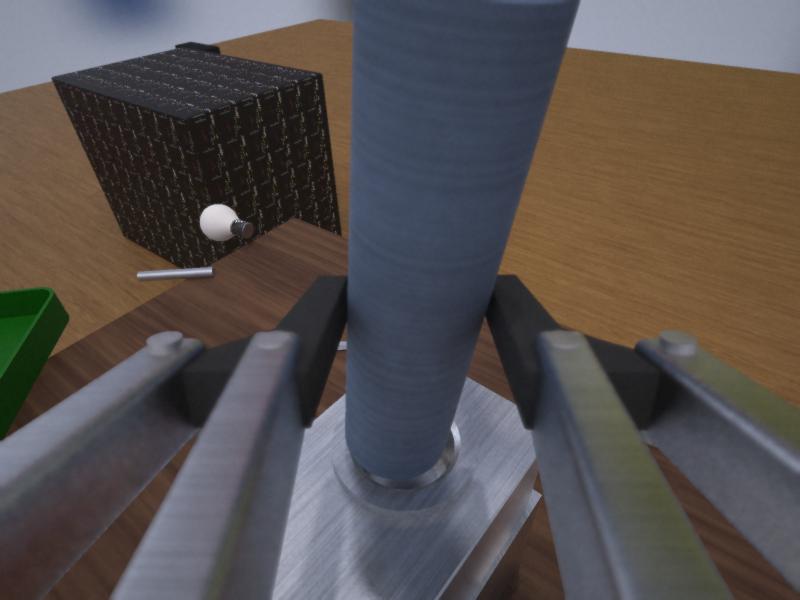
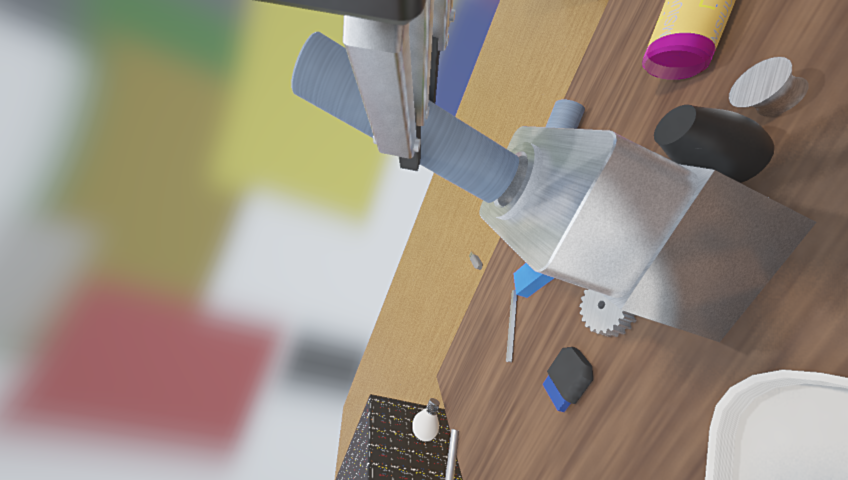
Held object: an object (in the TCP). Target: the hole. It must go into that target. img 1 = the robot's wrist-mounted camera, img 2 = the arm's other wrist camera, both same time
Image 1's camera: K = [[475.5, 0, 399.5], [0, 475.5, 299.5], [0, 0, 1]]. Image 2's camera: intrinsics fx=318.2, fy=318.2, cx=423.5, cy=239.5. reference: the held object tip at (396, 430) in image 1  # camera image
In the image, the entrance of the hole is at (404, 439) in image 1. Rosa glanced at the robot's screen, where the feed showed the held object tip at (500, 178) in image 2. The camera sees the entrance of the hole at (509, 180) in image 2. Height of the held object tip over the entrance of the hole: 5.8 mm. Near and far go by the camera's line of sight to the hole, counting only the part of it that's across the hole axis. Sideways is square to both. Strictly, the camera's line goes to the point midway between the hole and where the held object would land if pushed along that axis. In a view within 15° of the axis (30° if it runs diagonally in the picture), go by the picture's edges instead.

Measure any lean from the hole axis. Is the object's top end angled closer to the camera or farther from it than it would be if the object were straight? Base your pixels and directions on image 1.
It's angled closer to the camera.
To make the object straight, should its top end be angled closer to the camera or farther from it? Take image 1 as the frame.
It should be angled farther from the camera.
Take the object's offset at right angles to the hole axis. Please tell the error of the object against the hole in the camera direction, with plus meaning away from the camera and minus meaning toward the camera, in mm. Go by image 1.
-1 mm
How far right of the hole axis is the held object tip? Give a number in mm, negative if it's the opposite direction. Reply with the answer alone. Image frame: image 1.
-2
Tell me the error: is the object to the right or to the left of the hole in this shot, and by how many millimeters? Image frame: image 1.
To the left, 2 millimeters
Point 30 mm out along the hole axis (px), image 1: (402, 369)
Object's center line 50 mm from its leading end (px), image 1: (416, 302)
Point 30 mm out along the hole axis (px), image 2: (459, 159)
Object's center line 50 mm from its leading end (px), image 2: (419, 130)
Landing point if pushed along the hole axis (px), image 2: (510, 182)
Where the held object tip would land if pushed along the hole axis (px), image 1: (396, 442)
